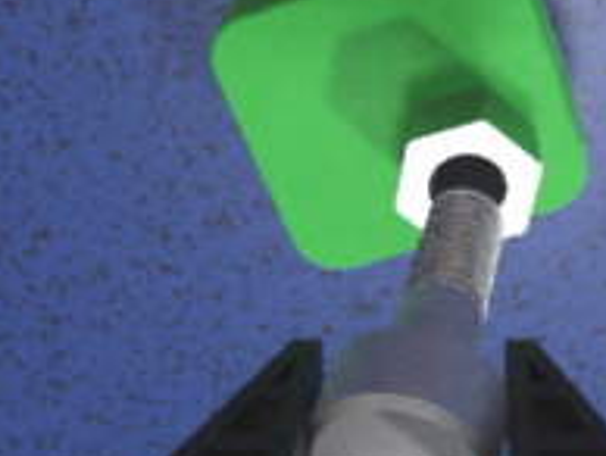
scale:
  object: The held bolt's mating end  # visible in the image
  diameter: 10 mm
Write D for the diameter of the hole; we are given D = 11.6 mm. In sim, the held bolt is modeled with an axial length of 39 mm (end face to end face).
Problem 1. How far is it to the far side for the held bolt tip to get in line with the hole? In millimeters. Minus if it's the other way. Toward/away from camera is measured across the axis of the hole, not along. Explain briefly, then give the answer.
Tip at (466, 218), hole at (467, 187)
Gap along the axis ≈ 17.7 mm
Pushed straight in, it lands at (467, 147)
Its miss has a component of 40.5 px to the near side
Scale that way ≈ 6.28 px/mm
Offset = 40.5 / 6.28 = 6.4 mm
Final answer: 6.4
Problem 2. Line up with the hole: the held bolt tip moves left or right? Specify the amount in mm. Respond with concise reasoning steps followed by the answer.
Tip at (466, 218), hole at (467, 187)
Gap along the axis ≈ 17.7 mm
Pushed straight in, it lands at (467, 147)
Its miss has a component of 0.7 px left
Scale that way ≈ 7.23 px/mm
Offset = 0.7 / 7.23 = 0.1 mm
Final answer: 0.1 mm right
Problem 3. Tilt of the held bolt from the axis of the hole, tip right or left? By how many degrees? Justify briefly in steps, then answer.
Tip at (466, 218)
30 mm back along its center line: (416, 404)
If it were straight, that would be at (466, 385)
The difference has a component of 50.0 px left
At about 9.96 px/mm, that's 50.0 / 9.96 = 5.0 mm
Its back end leans asin(5.0 / 30) = 10° that way, so its tip points right
Final answer: 10° right
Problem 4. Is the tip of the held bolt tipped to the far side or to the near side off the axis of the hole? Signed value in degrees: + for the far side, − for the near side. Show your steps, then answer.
Tip at (466, 218)
30 mm back along its center line: (416, 404)
If it were straight, that would be at (466, 385)
The difference has a component of 23.5 px to the far side
At about 7.92 px/mm, that's 23.5 / 7.92 = 3.0 mm
Its back end leans asin(3.0 / 30) = 6° that way, so its tip points to the near side
Final answer: -6
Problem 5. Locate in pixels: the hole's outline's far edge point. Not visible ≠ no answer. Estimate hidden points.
(467, 223)
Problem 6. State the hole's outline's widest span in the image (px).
83
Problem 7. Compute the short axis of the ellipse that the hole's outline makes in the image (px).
71
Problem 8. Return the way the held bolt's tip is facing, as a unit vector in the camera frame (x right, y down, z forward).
[0.17, -0.47, 0.87]
